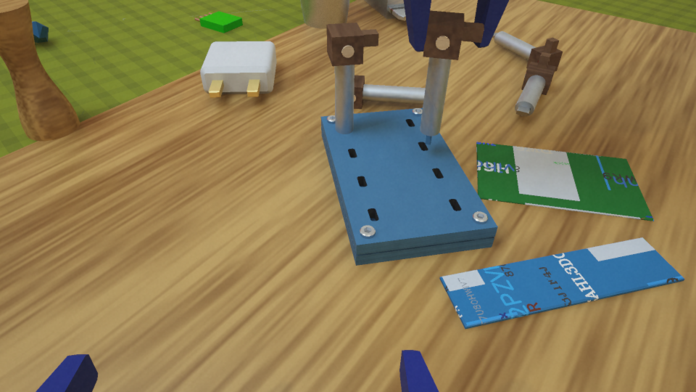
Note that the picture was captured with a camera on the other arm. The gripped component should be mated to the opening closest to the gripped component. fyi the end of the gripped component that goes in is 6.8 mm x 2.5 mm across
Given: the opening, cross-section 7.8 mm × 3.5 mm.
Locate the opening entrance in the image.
(423, 146)
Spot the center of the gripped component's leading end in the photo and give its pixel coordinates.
(428, 140)
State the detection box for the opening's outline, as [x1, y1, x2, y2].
[417, 141, 428, 150]
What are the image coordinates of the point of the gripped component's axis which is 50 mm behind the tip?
(443, 36)
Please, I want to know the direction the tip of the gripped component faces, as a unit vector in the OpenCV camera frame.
[-0.01, 0.76, 0.65]
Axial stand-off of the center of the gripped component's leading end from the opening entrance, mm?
6.5 mm
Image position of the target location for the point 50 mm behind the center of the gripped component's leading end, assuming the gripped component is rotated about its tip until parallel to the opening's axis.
(443, 36)
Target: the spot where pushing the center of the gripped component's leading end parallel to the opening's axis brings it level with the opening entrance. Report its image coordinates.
(426, 152)
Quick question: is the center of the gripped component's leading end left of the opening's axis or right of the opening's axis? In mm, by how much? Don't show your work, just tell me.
Right, 2.2 mm
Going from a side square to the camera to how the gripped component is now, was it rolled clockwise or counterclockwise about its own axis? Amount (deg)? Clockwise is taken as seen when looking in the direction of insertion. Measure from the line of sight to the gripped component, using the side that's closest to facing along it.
Hard to tell from this view: probably between 20° clockwise and 11° counterclockwise. I'd look again from closer, or from another side.
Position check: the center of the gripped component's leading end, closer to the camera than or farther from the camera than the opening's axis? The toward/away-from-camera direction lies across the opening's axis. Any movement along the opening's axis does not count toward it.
Closer
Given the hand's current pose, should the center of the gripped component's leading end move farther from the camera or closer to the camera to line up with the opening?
Farther
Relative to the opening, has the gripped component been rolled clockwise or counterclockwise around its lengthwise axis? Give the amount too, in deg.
Unclear from this view: probably between 27° clockwise and 4° counterclockwise. I'd look again from closer, or from another side.
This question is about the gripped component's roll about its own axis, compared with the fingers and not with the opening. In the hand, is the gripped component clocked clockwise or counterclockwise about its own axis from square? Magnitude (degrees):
Hard to tell from this view: somewhere between 44° clockwise and 13° clockwise. A closer look or another angle would help.
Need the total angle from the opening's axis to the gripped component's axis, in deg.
0°
